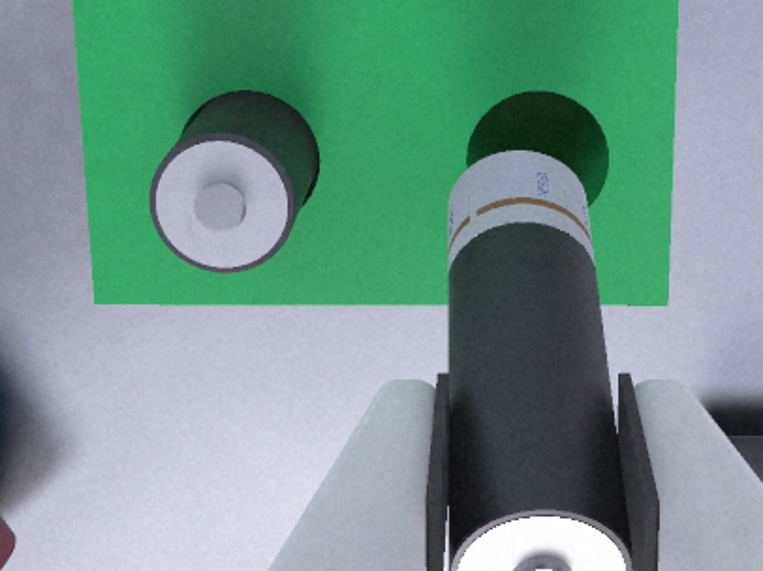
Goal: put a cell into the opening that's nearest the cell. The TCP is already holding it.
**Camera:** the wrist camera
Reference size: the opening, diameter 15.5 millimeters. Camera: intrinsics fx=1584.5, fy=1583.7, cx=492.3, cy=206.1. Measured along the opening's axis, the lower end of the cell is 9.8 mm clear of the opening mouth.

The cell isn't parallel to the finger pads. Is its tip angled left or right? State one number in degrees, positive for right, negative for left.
-1
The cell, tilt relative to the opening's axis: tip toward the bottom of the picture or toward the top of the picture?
up
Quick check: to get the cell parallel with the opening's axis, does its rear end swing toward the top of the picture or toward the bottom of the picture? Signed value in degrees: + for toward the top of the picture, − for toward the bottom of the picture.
18
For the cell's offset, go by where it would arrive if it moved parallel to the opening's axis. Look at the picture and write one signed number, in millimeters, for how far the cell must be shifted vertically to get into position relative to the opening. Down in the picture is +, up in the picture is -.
-2.4 mm
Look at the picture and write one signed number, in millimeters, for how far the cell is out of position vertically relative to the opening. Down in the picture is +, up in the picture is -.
+2.4 mm
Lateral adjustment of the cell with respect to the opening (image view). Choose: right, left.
Right
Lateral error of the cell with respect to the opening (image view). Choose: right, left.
Left
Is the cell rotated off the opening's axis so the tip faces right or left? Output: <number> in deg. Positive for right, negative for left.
-1
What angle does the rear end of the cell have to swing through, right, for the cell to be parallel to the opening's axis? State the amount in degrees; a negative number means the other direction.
-1
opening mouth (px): (537, 160)
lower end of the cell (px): (517, 207)
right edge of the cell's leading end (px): (586, 206)
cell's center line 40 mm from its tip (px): (535, 484)
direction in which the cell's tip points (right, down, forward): [-0.02, -0.57, 0.82]
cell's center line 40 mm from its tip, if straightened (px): (524, 350)
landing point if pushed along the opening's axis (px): (516, 181)
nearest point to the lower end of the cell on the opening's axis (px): (540, 184)
